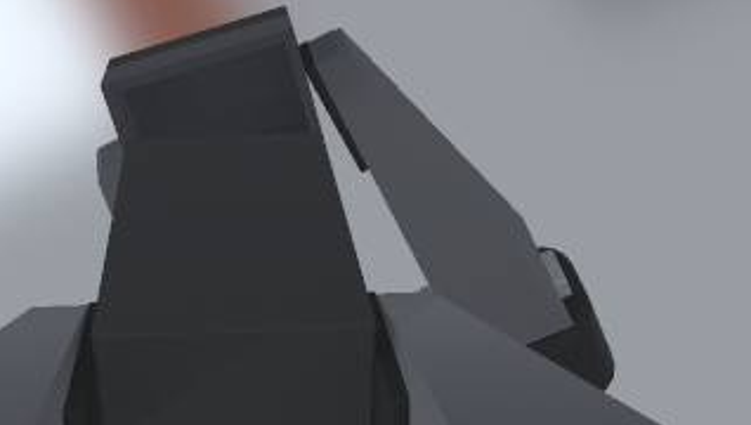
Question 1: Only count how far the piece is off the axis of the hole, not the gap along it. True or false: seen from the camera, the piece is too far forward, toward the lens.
False
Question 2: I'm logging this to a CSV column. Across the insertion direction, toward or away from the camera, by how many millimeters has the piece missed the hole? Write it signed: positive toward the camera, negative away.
-5.1
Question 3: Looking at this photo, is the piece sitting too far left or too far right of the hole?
It's sitting too far right.
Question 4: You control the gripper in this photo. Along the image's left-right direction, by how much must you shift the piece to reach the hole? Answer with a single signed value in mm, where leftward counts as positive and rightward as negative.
+1.9 mm
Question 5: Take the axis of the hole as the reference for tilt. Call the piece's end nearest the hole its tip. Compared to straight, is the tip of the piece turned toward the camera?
Yes
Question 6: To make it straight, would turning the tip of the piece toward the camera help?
No
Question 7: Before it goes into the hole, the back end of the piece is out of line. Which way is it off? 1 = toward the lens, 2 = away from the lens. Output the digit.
2
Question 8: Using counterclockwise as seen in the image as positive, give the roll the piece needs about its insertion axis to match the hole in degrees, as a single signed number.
15
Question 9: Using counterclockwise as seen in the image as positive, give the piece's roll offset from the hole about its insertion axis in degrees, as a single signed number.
-15
